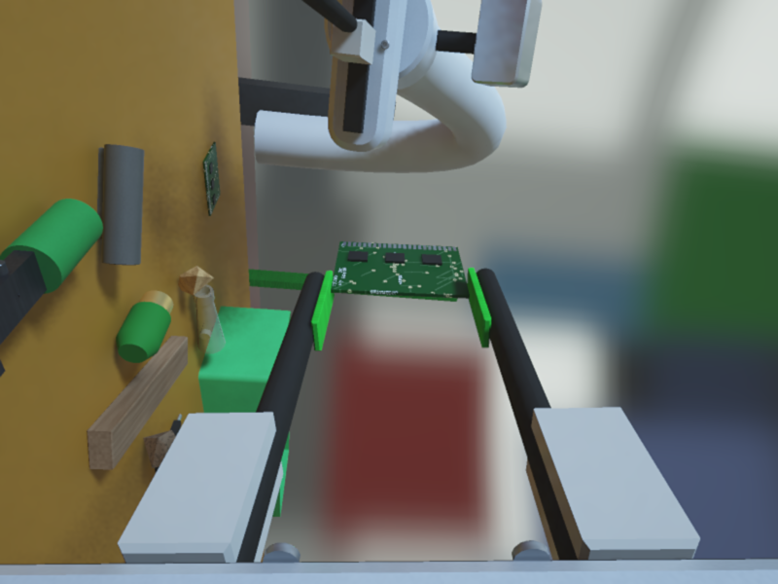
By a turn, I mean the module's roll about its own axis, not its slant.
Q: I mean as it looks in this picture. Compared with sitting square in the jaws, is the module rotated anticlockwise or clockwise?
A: Clockwise
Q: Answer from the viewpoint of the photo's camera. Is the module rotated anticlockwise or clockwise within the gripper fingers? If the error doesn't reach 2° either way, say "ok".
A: Clockwise
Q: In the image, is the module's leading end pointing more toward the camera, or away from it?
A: Away
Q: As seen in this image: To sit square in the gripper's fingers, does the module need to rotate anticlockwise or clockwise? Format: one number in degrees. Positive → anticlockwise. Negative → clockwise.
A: 4
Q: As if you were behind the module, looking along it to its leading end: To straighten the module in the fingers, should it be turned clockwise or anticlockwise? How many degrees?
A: Anticlockwise, 4°
